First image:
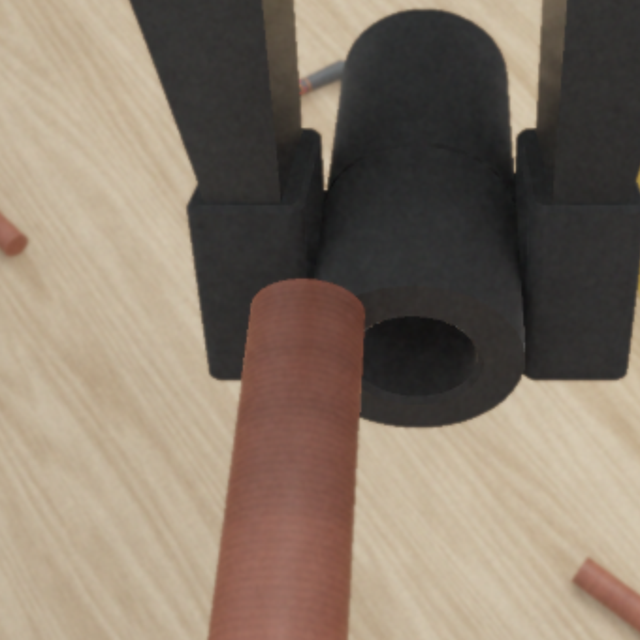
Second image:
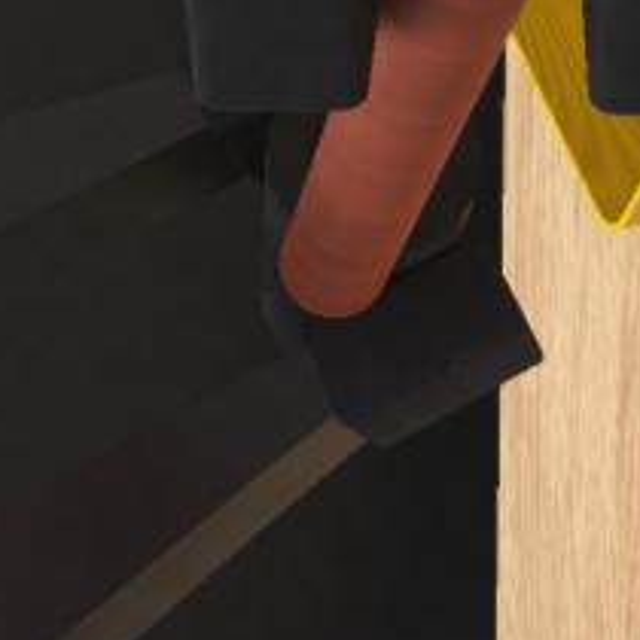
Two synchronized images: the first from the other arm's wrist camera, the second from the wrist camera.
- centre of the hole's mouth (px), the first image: (414,362)
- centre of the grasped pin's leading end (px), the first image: (308,312)
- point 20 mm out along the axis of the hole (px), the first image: (406,574)
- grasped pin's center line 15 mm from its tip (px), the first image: (292,485)
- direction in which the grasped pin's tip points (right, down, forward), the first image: [0.00, -0.81, 0.59]
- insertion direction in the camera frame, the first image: [0.02, -0.72, 0.69]
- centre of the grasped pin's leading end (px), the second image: (333,265)
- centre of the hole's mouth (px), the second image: (374,151)
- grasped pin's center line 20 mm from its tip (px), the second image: (377,162)
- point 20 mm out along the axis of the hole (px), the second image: (391,54)
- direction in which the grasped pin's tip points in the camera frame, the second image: [-0.24, 0.54, 0.80]
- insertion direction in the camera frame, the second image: [-0.13, 0.49, 0.86]
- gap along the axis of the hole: 1 mm
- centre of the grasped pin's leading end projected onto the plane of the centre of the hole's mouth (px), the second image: (332,271)
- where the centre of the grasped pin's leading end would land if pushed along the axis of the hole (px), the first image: (309,299)

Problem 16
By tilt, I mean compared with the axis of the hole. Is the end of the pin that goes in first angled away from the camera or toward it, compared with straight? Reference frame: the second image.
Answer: toward

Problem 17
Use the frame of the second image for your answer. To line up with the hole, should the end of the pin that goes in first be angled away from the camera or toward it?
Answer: away

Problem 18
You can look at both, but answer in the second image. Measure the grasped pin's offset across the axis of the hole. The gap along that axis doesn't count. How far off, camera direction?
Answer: 11 mm too close to the camera.

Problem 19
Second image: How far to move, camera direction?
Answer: 11 mm away from the camera.

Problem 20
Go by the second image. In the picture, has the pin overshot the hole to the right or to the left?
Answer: It has overshot to the left.

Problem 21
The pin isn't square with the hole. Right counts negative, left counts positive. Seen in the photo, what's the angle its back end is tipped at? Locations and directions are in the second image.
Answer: -6.2°

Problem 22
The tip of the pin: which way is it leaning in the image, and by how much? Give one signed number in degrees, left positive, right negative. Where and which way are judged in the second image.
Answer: 6.2°

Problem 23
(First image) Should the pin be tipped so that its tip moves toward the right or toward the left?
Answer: Its tip should move toward the right.
